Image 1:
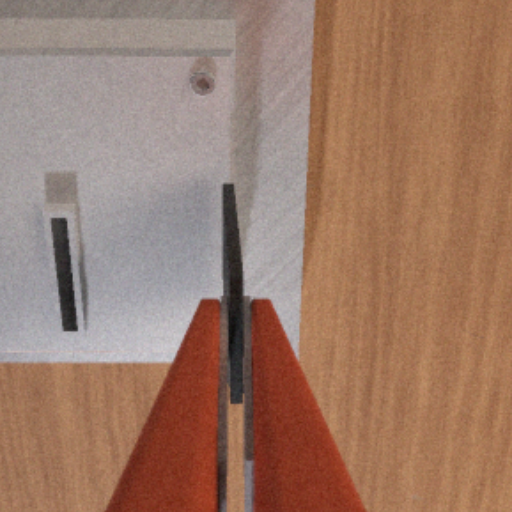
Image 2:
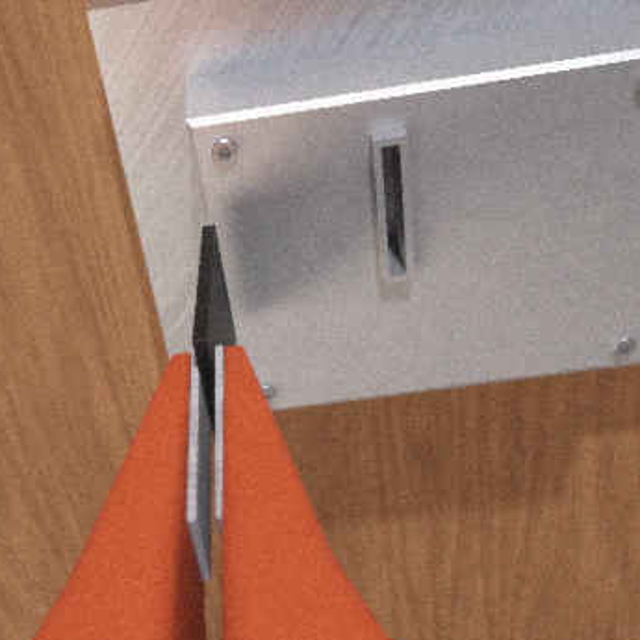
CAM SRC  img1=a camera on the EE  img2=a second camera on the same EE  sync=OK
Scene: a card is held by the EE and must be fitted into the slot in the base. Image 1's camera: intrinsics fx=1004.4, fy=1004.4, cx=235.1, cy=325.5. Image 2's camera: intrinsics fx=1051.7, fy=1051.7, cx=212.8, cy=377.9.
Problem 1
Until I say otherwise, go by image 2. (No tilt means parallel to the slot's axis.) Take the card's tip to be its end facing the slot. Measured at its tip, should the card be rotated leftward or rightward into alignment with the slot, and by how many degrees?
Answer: Leftward, 3°
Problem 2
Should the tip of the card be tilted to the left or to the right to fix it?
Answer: The tip should be tilted to the left.
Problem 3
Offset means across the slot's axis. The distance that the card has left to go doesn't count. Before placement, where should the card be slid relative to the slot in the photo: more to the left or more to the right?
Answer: It should be slid more to the right.
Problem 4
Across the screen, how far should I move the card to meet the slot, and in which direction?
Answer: 30.8 mm to the right
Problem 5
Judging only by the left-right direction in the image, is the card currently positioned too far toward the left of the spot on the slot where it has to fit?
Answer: Yes
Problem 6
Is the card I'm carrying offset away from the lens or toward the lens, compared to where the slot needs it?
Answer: It's offset away from the lens.
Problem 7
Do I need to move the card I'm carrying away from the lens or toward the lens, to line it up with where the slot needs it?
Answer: I need to move it toward the lens.
